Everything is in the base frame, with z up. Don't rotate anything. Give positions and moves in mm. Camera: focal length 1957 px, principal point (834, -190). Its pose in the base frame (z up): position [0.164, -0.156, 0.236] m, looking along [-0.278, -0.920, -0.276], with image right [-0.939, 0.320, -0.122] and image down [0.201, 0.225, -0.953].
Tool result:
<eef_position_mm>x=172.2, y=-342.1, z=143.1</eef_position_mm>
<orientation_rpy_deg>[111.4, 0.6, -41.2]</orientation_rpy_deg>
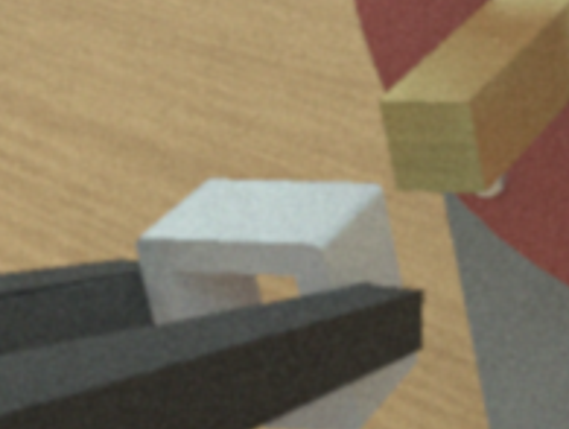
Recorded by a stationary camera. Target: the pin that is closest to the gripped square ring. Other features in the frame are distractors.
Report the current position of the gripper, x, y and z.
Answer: x=172.2, y=-342.1, z=143.1
